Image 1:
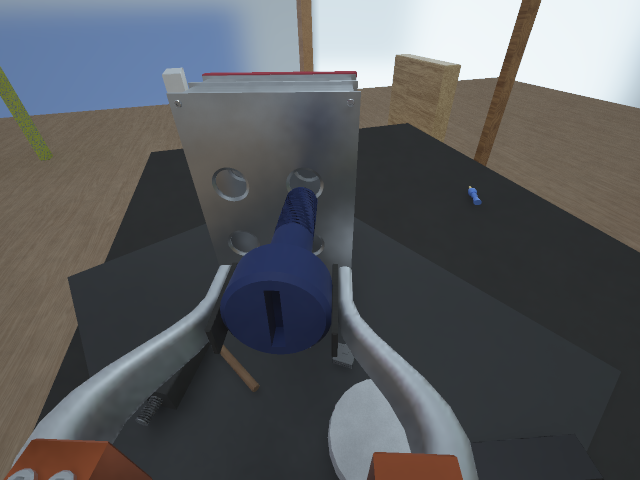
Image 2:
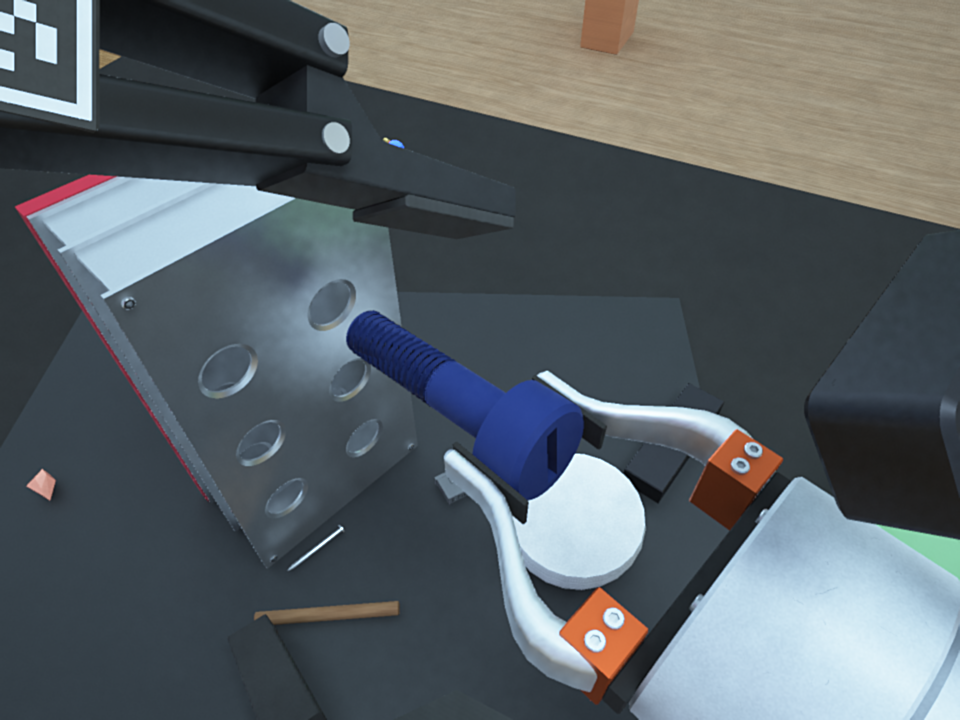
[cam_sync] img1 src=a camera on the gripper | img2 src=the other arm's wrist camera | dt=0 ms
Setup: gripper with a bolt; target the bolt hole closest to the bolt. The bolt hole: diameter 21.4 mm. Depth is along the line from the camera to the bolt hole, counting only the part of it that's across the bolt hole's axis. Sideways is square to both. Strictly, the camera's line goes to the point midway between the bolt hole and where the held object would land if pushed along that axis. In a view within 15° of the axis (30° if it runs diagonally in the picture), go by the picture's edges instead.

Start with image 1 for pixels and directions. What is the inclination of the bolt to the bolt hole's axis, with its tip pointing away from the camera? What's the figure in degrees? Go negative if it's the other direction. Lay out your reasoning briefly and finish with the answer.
If it were straight, the bolt would be seen about 31° from end-on
It's seen about 24° from end-on
Its rear end leans 31 - 24 = 7° toward the camera, so its tip points away from the camera
=> 7
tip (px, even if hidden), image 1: [301, 201]
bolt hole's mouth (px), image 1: [304, 185]
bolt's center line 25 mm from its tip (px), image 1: [297, 219]
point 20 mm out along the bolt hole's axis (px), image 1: [301, 200]
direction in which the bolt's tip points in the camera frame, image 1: [0.03, -0.52, 0.86]
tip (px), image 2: [364, 331]
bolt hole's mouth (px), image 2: [332, 305]
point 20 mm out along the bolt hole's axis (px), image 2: [362, 329]
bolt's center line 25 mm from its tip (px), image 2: [404, 357]
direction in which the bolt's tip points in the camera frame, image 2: [-0.72, -0.44, 0.53]
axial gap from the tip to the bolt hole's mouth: 21.1 mm
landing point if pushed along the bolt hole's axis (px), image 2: [332, 305]
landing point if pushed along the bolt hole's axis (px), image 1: [304, 185]
